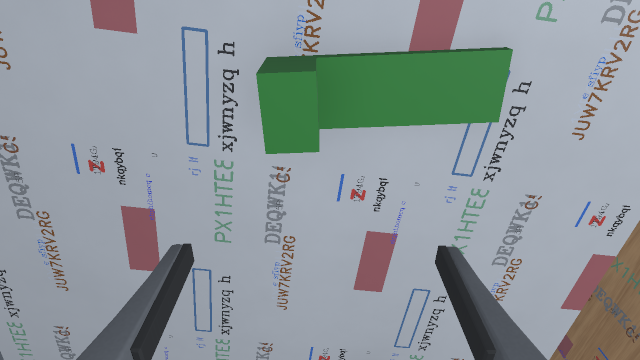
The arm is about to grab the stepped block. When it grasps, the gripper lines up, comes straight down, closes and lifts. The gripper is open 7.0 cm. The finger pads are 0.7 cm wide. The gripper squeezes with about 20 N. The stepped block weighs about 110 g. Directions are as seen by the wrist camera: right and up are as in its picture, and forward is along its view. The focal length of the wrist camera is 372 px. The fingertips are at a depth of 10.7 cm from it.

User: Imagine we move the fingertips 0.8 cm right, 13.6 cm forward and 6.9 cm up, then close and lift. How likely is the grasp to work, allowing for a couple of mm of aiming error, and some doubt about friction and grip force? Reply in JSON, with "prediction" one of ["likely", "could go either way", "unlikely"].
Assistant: {"prediction": "unlikely"}

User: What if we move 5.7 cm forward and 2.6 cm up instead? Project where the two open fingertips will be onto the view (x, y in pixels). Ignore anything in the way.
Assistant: (237, 167) and (395, 168)

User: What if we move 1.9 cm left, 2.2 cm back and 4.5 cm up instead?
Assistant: (78, 73) and (383, 77)
